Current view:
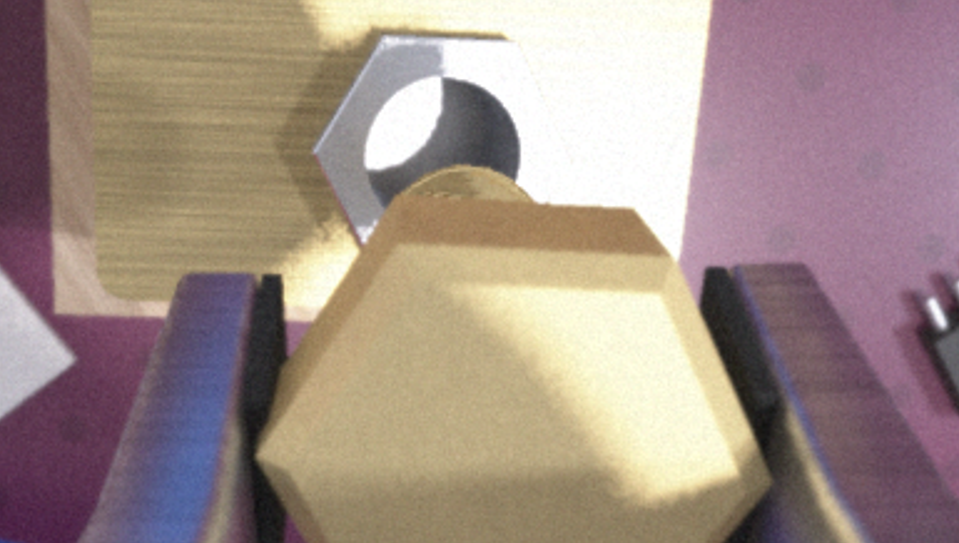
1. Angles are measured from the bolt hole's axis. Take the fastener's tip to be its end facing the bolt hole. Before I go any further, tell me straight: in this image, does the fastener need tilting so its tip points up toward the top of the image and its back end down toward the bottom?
No

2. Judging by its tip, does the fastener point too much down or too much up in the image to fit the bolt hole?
up

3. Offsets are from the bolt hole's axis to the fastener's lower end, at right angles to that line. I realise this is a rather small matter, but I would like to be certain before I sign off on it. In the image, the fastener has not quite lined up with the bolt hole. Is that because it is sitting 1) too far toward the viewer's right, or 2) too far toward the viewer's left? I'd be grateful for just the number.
2

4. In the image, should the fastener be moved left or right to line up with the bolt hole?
Right

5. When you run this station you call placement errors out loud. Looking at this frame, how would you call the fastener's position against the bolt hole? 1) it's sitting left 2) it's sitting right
1

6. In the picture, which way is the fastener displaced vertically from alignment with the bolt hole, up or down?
Down

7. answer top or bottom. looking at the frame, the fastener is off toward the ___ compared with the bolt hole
bottom

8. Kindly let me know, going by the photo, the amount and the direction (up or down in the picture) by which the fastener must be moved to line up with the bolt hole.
Up, 6.0 mm

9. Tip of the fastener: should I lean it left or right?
Left.

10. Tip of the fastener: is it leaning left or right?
Right.

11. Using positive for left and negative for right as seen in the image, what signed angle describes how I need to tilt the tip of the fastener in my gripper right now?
5°
